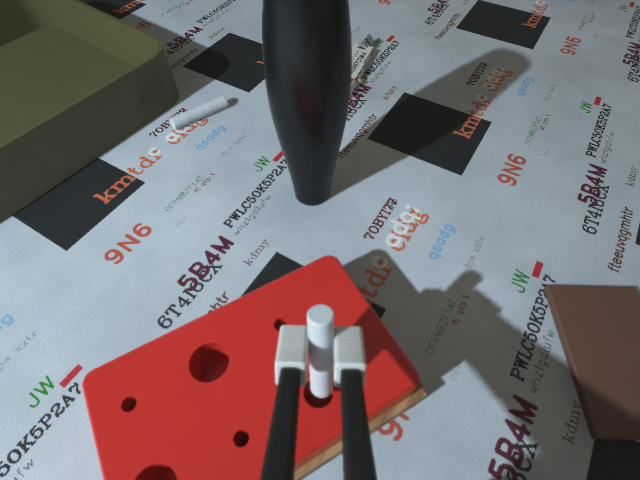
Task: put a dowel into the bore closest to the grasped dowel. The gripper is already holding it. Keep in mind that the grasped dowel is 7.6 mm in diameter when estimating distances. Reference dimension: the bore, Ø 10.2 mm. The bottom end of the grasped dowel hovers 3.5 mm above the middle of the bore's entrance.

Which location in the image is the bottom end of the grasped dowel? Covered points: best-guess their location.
(321, 387)

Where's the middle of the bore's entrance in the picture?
(318, 392)

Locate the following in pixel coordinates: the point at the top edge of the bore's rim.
(318, 377)

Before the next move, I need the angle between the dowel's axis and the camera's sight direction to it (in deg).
30

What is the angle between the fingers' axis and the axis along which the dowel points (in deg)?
79

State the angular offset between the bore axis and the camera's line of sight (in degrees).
14

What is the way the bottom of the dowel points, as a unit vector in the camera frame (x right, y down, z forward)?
[0.01, 0.77, 0.64]

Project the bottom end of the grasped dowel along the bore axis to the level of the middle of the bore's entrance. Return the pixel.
(321, 390)

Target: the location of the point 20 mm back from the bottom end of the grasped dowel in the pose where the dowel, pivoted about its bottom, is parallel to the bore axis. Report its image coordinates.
(321, 369)

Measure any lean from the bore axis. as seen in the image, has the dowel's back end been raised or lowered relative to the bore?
it's been raised.

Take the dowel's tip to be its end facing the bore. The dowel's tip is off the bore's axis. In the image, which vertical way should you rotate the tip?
Up

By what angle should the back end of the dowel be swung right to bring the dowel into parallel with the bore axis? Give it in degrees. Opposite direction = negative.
0

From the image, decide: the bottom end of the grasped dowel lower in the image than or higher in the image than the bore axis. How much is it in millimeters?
0.6 mm higher
